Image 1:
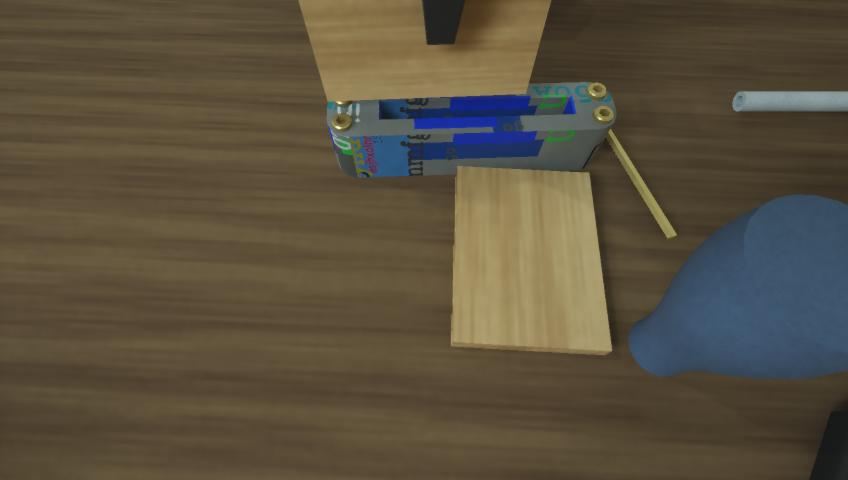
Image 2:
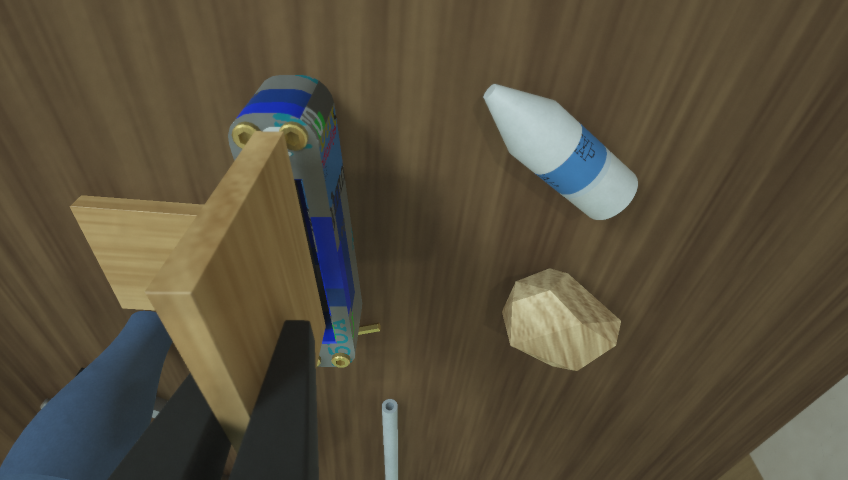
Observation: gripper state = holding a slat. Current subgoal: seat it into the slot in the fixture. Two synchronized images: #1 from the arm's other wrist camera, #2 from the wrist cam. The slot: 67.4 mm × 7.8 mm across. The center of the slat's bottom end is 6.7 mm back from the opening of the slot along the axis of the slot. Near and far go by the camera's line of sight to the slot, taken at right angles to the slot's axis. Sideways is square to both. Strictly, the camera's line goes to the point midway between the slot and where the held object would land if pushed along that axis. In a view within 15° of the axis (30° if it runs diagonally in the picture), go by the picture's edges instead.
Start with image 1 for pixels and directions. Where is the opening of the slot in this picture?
x=477, y=106
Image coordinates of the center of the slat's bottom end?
x=426, y=90
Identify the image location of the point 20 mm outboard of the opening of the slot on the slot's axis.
x=484, y=61
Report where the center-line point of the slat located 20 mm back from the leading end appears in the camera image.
x=426, y=41
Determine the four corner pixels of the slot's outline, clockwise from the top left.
x=380, y=101, x=570, y=95, x=574, y=112, x=380, y=118
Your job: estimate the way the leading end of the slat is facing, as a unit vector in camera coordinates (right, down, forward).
[0.01, 0.43, 0.90]
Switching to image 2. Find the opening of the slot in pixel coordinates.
x=307, y=275
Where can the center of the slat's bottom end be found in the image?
x=296, y=245
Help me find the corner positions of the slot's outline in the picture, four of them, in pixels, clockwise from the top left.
x=269, y=181, x=300, y=181, x=335, y=342, x=313, y=342
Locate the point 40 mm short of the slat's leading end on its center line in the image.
x=250, y=375
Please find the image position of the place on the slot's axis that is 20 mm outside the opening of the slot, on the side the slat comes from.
x=293, y=327
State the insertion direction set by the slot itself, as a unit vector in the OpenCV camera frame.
[0.00, -0.64, 0.76]
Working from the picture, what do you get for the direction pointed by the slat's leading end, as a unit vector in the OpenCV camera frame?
[0.00, -0.63, 0.78]
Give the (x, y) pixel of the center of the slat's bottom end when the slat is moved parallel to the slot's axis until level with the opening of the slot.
x=302, y=229
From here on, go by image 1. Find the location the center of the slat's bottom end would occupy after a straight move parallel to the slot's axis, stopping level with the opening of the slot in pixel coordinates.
x=426, y=105
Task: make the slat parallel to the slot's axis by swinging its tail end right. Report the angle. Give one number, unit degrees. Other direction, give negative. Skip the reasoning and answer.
+1
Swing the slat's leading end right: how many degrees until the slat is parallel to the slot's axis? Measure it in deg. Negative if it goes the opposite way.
-1
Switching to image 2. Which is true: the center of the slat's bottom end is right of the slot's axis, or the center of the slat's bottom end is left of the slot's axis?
left
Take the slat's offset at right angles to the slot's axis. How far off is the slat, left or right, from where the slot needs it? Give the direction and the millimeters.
5.4 mm left
